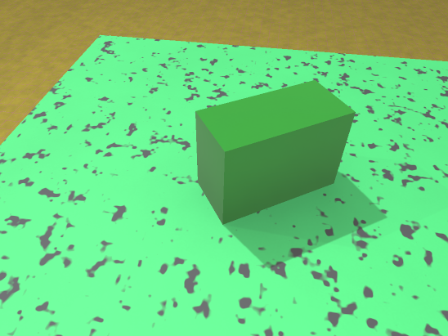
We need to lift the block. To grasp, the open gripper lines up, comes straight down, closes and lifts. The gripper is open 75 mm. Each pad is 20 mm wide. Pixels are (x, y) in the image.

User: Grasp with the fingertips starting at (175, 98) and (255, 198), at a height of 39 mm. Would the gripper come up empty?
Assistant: No
